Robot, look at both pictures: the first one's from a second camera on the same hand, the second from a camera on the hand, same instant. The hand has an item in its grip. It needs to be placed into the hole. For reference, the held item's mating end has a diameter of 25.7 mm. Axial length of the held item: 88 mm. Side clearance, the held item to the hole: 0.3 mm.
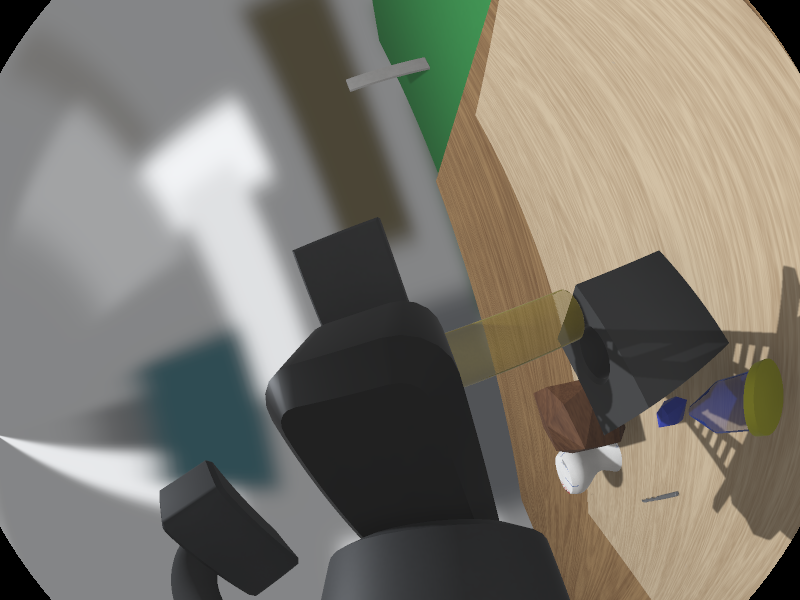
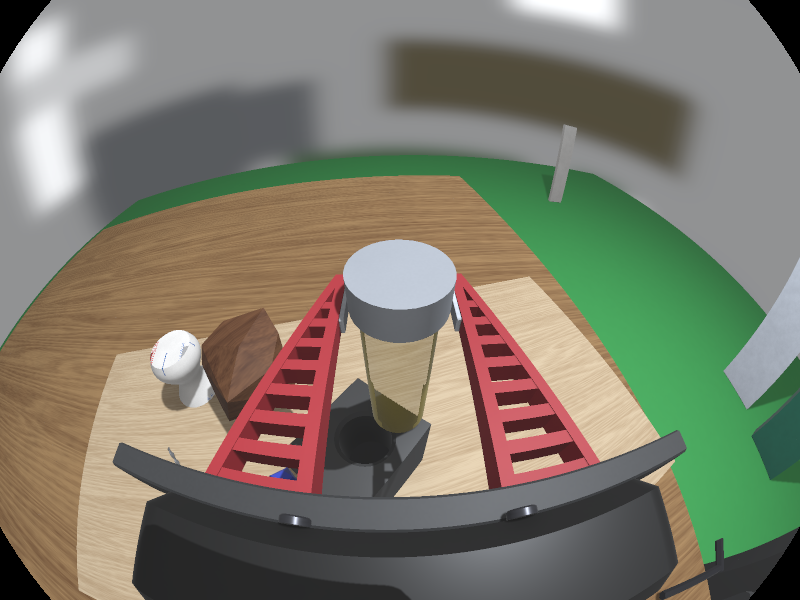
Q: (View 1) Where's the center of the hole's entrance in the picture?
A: (591, 354)
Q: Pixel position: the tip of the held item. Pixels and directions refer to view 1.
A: (570, 314)
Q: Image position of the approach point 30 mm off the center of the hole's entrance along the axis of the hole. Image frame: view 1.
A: (535, 379)
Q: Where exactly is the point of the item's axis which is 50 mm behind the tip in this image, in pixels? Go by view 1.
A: (477, 351)
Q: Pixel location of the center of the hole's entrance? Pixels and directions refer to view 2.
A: (364, 437)
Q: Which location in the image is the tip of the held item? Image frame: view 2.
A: (398, 410)
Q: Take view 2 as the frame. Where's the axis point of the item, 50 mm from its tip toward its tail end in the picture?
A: (398, 353)
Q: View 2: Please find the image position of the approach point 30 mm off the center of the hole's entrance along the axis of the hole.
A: (357, 410)
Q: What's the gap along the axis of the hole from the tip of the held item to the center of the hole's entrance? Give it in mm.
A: 1 mm
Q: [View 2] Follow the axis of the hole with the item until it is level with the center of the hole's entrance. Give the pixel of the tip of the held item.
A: (398, 410)
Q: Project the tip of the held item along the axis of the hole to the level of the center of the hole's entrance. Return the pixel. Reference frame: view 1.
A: (571, 313)
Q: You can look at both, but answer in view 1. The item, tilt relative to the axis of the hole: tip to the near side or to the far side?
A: far side
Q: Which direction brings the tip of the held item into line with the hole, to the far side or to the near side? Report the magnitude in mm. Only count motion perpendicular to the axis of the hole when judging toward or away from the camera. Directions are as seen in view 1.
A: near side, 4 mm
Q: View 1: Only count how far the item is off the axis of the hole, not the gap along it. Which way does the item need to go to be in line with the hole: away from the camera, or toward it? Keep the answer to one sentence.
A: It needs to go toward the camera.
